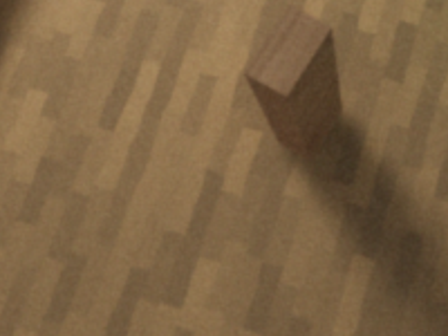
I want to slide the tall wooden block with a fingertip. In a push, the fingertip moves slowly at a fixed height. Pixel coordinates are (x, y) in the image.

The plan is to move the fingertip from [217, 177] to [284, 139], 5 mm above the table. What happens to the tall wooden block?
It slides along with almost no turn.
